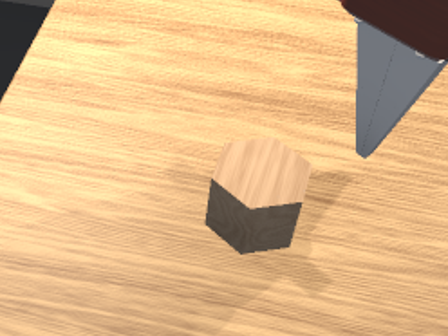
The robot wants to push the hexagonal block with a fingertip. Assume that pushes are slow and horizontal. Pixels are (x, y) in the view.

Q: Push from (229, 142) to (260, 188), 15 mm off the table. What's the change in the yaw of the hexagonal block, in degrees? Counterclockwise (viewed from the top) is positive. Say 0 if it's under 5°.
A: -17
